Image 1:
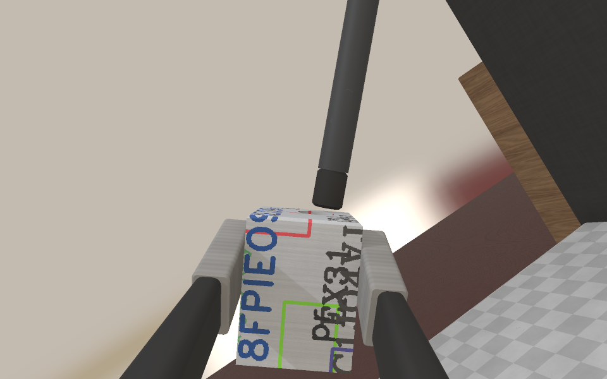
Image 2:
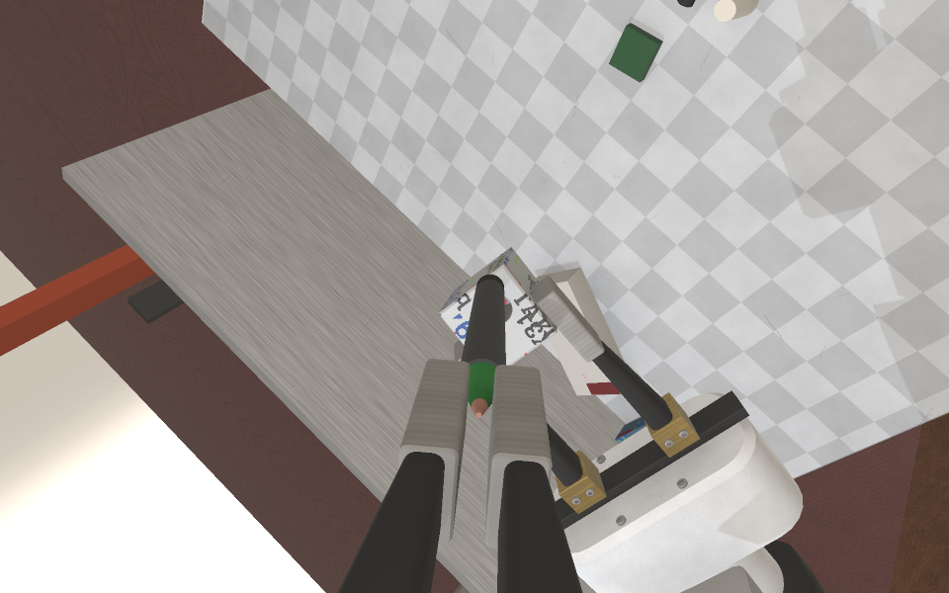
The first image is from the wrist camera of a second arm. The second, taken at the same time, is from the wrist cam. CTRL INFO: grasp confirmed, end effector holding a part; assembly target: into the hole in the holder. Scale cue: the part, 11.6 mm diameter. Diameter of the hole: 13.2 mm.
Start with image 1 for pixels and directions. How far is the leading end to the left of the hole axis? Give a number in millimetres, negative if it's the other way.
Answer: -3.6
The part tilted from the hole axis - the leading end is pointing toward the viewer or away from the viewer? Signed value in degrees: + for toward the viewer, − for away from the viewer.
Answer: -1
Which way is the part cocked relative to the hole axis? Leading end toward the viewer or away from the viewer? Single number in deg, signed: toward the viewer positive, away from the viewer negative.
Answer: -1
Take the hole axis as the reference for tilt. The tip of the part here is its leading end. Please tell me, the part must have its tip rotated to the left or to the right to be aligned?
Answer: To the right.
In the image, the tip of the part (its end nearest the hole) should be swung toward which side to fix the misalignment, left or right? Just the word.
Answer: right
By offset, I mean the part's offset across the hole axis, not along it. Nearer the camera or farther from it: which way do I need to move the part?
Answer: Nearer the camera.
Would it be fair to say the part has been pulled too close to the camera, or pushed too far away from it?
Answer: pushed
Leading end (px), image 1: (326, 207)
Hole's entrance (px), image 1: (316, 213)
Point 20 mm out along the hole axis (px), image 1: (320, 156)
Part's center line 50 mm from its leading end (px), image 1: (350, 75)
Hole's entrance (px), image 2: (496, 309)
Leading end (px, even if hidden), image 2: (490, 287)
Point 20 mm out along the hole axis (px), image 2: (491, 322)
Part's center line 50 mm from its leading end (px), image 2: (487, 314)
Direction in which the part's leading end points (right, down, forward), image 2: [0.03, -0.19, 0.98]
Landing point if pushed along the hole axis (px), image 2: (490, 286)
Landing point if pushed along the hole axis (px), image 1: (326, 211)
